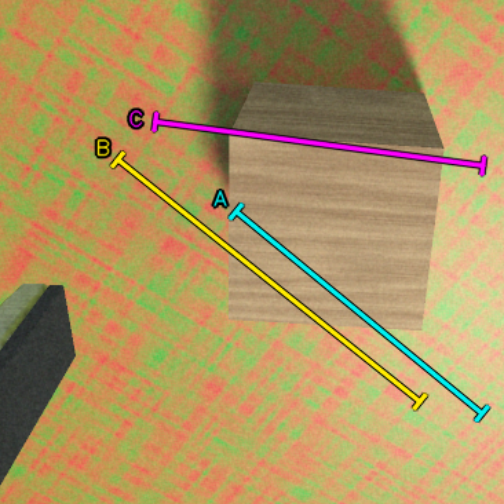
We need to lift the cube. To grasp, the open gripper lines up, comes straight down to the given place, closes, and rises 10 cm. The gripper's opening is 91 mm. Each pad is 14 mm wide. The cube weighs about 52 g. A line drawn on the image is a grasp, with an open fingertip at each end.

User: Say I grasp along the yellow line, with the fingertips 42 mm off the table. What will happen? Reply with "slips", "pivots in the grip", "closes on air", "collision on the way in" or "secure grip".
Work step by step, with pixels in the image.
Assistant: Open fingertips: [117, 159] and [419, 401]
Way in: clear.
The fingers overlap it by 3 mm from their tips.
They meet a corner or a slope.
That's too steep for friction to hold.
Answer: slips
